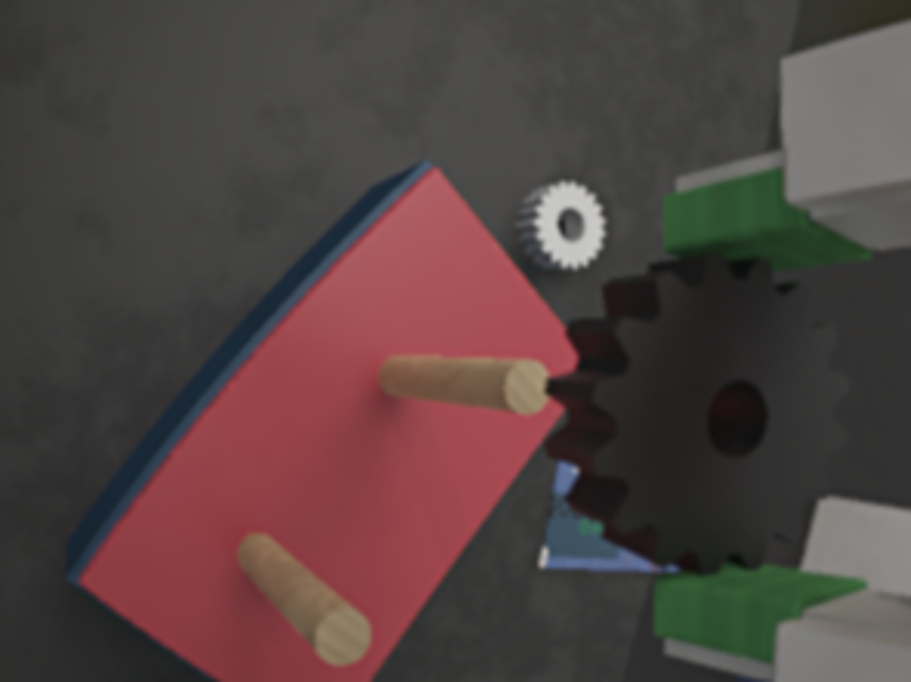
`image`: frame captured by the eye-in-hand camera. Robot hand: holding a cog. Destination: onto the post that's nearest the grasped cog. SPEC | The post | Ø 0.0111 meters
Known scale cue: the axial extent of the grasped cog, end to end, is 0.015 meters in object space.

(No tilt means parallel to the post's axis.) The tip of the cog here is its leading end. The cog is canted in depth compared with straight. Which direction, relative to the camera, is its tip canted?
Away from the camera

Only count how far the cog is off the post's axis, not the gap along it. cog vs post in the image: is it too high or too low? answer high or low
low
